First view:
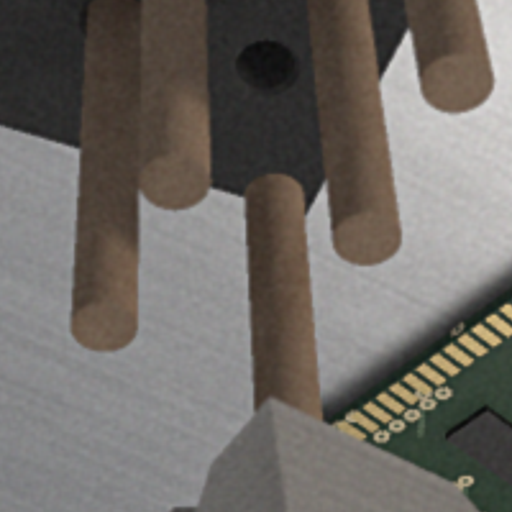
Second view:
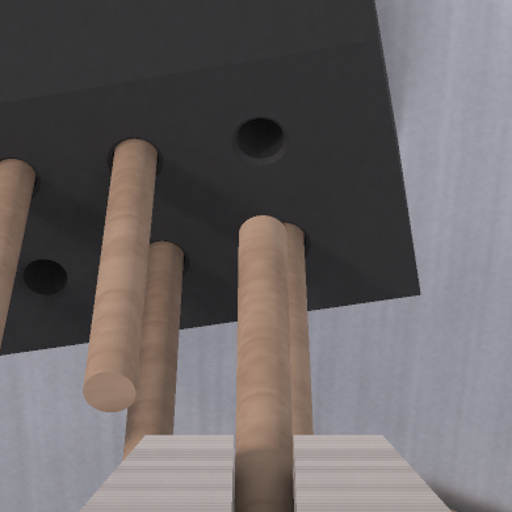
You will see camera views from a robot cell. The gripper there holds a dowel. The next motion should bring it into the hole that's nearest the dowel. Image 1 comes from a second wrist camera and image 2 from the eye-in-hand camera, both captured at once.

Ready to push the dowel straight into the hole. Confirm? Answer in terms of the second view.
Yes. It's lined up and straight, so guide it straight in.
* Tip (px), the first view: (273, 197)
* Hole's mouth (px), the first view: (265, 67)
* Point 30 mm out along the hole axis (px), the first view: (283, 329)
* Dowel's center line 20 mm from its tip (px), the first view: (286, 393)
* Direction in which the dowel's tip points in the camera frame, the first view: [0.00, -0.60, 0.80]
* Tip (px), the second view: (262, 235)
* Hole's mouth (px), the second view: (260, 141)
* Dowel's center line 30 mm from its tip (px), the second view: (264, 473)
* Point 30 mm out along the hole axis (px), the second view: (262, 334)
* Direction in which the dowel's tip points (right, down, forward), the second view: [0.05, -0.55, 0.84]
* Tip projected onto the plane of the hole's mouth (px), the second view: (261, 140)
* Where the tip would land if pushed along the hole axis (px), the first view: (264, 69)

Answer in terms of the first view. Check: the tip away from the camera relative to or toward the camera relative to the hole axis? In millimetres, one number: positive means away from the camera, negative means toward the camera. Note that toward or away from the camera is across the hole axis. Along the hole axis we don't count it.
0.1
